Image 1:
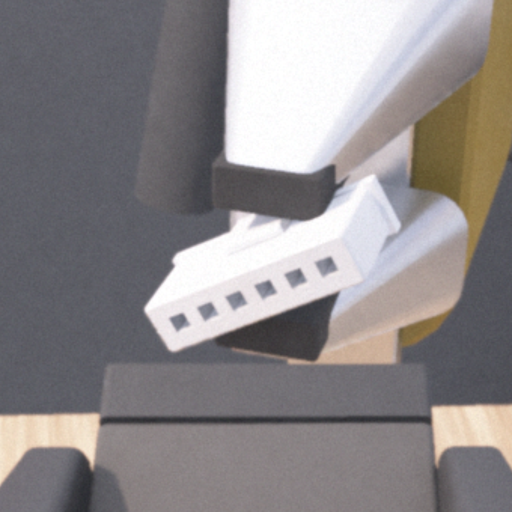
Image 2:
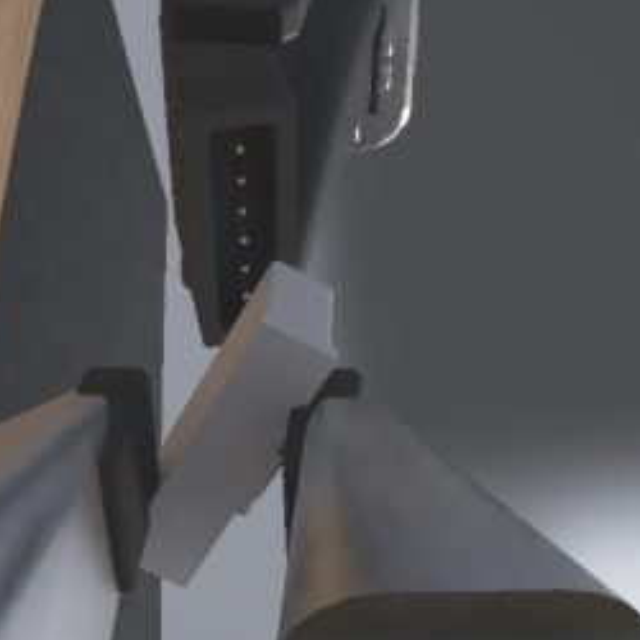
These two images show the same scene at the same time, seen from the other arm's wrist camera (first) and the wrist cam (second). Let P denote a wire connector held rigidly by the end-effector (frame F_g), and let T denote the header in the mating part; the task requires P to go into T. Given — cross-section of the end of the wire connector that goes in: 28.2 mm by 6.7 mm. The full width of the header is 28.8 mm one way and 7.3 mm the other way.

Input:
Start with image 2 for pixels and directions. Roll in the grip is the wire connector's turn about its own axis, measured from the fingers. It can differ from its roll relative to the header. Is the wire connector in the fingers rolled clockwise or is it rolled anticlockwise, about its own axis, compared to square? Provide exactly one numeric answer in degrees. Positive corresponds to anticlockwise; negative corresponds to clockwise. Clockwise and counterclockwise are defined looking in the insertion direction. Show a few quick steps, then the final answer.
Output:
Across its leading end, its midline runs from (207,367) to (266,397)
Square in the fingers, that would run from (204,382) to (270,382)
So it's rolled about 31° clockwise
Answer: -31

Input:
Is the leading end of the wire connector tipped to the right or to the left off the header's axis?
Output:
Right

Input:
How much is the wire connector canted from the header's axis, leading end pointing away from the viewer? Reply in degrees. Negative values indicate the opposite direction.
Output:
18

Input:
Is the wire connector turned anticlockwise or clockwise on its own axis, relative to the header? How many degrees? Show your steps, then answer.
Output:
Across its leading end, its midline runs from (207,367) to (266,397)
Matched to the header, that would run from (204,382) to (270,382)
So it's rolled about 31° clockwise
Answer: 31 degrees clockwise

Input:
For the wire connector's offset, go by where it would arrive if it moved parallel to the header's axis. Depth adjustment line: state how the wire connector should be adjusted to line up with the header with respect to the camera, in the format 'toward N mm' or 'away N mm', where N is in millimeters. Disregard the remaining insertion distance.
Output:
toward 1.8 mm
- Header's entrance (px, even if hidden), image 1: (269,400)
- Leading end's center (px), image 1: (251,295)
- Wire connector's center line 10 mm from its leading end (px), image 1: (275,257)
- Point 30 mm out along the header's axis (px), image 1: (274,210)
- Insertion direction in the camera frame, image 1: [0.02, 0.76, -0.65]
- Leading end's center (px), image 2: (237,382)
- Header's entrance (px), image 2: (245,234)
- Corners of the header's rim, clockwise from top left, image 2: (208,130), (275,122), (279,323), (220,332)
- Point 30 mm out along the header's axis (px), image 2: (305,423)
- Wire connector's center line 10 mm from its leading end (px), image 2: (226,436)
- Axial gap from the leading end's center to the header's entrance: 20.5 mm
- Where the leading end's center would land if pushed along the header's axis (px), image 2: (204,258)
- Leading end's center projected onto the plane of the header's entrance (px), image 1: (245,430)
